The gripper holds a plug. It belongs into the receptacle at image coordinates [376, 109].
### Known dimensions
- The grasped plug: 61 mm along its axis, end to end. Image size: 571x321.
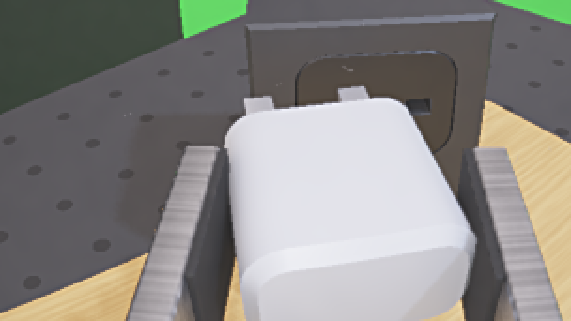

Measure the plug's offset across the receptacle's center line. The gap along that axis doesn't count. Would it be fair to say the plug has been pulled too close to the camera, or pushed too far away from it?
pulled
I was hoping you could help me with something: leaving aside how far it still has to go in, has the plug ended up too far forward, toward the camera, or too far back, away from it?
forward
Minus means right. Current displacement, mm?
17.0 mm
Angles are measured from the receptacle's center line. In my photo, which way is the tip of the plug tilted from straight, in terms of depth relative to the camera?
Toward the camera
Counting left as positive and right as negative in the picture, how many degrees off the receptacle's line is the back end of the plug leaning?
-6°
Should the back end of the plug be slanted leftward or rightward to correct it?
It should be slanted leftward.
